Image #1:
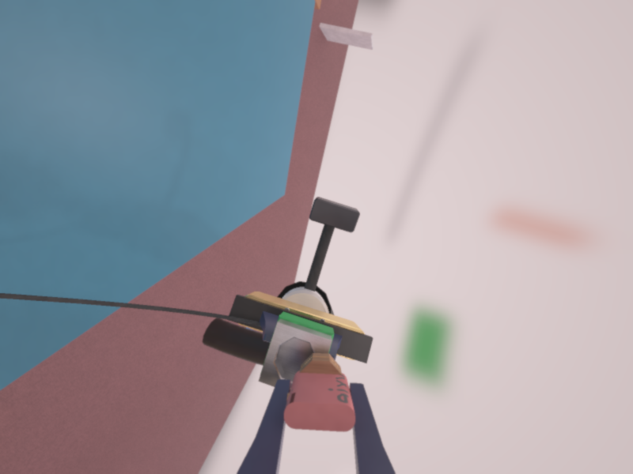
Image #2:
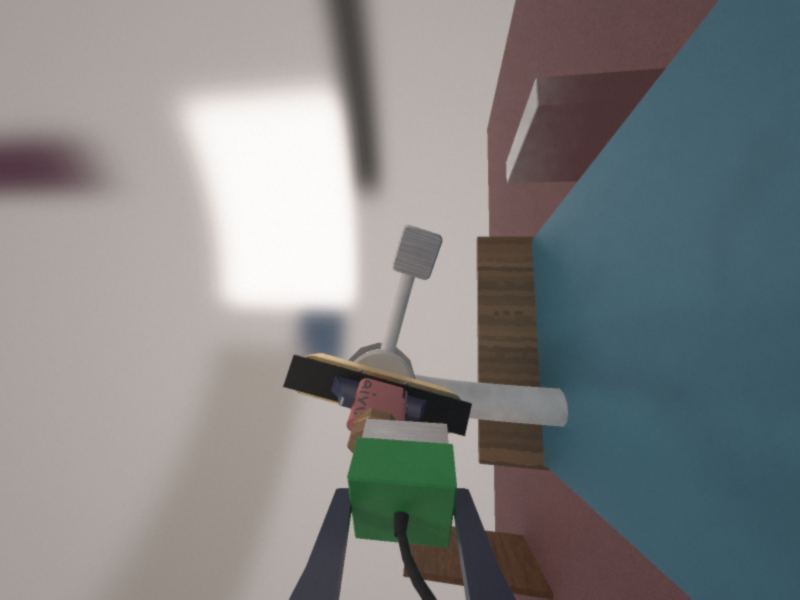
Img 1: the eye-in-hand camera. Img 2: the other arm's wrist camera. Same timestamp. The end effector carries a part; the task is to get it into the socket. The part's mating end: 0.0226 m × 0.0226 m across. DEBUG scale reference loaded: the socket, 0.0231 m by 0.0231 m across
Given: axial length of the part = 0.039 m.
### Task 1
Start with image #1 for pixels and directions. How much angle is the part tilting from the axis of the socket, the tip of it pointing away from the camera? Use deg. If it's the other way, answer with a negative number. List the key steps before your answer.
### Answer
If it were straight, the part would be seen about 22° from end-on
It's seen about 23° from end-on
Its rear end leans 23 - 22 = 1° away from the camera, so its tip points toward the camera
Answer: -1

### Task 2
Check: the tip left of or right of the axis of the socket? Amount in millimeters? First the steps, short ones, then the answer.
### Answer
Tip at [320, 373], socket at [295, 360]
Gap along the axis ≈ 0.9 mm
Pushed straight in, it lands at [320, 372]
Its miss has a component of 26.6 px right
Scale that way ≈ 1.72 px/mm
Offset = 26.6 / 1.72 = 15.5 mm
Answer: Right, 15.5 mm

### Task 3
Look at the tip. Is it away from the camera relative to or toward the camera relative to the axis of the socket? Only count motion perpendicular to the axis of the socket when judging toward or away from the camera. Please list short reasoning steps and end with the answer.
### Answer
Image #1: tip at [320, 373], socket at [295, 360]
Image #2: tip at [371, 447], socket at [406, 448]
Let g be the gap along the axis, d the offset away from image #1's camera, and s the offset to the right in image #1
s ≈ 15.5 mm
In image #1 it looks 1.9 mm out along the axis: 0.35 g + 0.93 d - 0.14 s = 1.9
In image #2 it looks -0.8 mm out along the axis: 0.8 g - 0.6 d + 0.06 s = -0.8
Solving: g = 0.9 mm, d = 4.0 mm
Answer: Away
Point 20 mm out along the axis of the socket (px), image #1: [290, 376]
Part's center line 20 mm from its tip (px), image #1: [320, 392]
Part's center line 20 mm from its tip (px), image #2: [378, 413]
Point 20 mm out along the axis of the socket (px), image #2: [408, 414]
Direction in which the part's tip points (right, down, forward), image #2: [-0.09, 0.40, -0.91]
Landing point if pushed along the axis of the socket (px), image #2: [371, 449]
